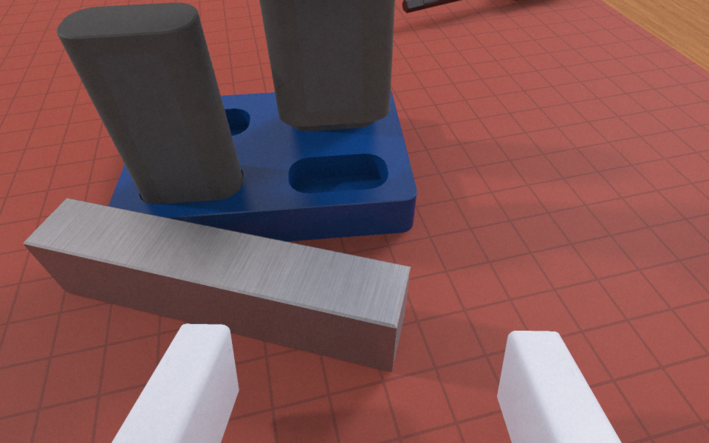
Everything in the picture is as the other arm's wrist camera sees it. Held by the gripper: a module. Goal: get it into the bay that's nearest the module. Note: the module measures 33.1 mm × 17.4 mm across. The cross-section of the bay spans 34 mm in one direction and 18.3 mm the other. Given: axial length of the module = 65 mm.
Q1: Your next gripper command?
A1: It's lined up and straight, so push it straight in.

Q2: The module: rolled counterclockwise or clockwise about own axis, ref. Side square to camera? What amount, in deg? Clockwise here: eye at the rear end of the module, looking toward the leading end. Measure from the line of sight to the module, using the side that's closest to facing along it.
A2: counterclockwise, 1°

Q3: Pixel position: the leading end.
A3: (334, 108)

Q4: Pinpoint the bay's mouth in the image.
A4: (338, 172)

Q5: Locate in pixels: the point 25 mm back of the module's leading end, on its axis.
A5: (329, 25)

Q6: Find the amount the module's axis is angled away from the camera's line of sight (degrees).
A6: 56°

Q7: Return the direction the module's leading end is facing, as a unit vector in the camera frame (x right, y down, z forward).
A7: [0.02, 0.67, 0.74]

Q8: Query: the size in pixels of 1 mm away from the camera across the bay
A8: 2.0

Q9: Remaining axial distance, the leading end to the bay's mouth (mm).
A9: 25.8 mm

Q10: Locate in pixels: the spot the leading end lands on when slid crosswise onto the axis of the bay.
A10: (334, 108)

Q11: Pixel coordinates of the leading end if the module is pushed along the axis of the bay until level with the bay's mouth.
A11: (338, 172)

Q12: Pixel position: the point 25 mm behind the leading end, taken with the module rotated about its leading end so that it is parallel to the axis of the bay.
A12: (329, 25)
